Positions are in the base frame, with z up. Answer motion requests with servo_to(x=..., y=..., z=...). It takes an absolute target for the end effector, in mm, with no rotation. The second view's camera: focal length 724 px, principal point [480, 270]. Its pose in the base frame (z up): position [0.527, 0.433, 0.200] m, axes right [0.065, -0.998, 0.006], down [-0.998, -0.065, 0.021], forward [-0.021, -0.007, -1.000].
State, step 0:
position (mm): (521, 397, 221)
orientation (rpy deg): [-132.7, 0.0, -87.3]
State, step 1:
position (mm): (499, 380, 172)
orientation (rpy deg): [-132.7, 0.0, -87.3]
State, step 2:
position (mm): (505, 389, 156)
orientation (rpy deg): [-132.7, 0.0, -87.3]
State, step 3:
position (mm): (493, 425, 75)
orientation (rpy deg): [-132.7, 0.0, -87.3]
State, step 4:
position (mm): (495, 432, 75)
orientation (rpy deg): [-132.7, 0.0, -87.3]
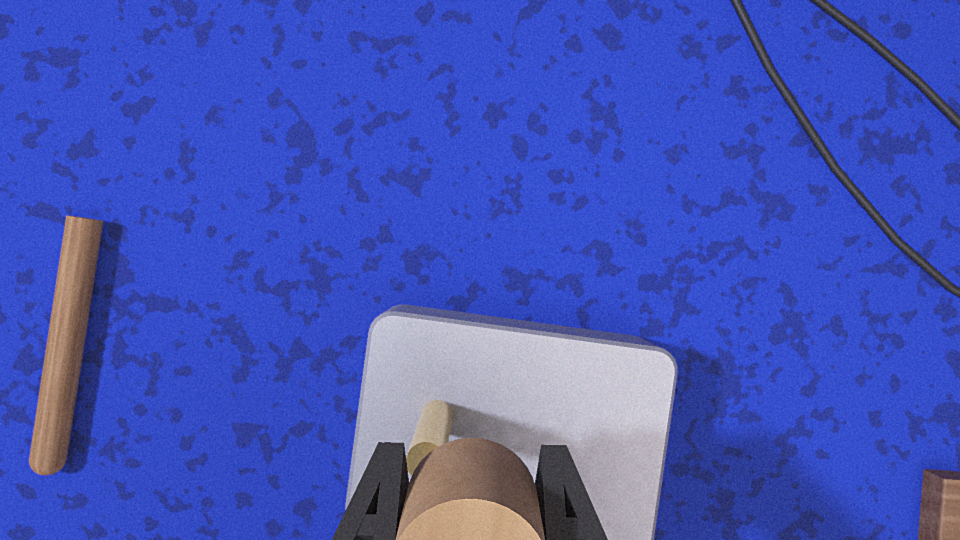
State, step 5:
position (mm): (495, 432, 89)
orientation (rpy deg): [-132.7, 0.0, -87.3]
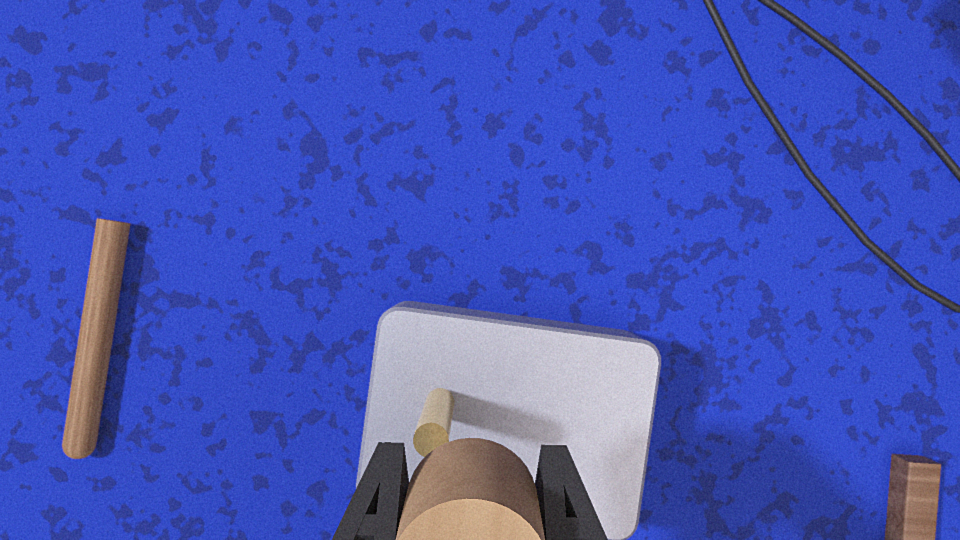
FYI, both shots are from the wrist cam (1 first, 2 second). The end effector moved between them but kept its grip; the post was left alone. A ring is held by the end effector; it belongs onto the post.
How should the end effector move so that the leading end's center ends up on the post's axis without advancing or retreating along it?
servo_to(x=497, y=440, z=89)
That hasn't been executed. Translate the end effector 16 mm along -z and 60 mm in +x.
servo_to(x=555, y=432, z=73)
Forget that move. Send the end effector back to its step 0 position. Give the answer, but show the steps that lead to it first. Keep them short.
Now at (495, 432, 89)
Move by (26, -35, 132)
x: 495 + 26 = 521
y: 432 - 35 = 397
z: 89 + 132 = 221
Final answer: servo_to(x=521, y=397, z=221)
